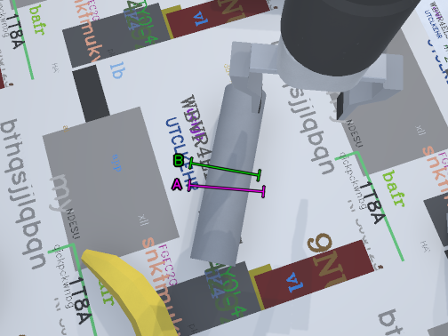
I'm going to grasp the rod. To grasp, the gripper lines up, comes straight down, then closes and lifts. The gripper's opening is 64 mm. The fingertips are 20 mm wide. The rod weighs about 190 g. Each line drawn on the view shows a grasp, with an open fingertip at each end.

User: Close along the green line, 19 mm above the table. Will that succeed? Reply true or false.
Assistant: true
